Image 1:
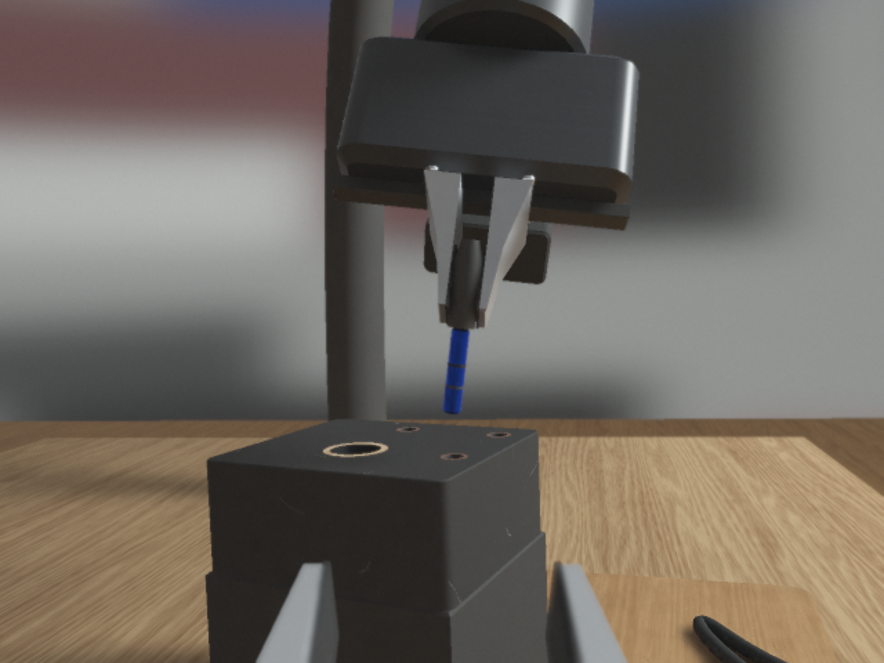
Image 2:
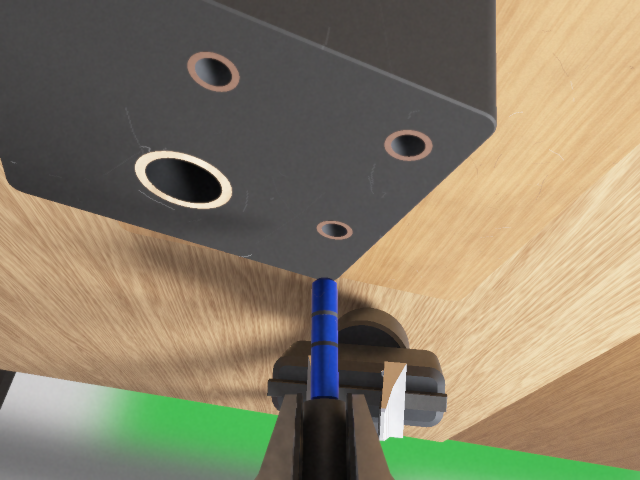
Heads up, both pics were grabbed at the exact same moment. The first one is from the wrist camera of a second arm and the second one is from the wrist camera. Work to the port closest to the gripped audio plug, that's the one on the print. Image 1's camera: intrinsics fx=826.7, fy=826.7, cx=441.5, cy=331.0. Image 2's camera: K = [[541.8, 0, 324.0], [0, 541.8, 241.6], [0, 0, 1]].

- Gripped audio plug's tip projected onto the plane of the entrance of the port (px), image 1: (452, 456)
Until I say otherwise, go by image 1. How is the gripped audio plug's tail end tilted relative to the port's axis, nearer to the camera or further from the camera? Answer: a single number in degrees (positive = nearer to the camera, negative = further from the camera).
1.2
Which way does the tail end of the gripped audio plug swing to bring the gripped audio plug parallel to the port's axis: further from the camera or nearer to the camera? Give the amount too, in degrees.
Further, 1.2°
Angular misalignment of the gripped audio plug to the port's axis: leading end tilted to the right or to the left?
Left
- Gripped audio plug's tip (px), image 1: (451, 413)
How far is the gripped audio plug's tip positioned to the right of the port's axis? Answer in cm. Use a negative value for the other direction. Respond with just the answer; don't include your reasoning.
0.0
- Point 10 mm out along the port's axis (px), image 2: (329, 263)
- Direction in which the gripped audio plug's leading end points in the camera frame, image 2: [0.00, -0.88, 0.47]
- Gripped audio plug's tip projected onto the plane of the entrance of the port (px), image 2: (332, 229)
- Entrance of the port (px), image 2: (334, 230)
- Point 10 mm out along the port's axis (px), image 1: (453, 428)
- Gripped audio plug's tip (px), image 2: (324, 281)
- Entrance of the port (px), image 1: (454, 456)
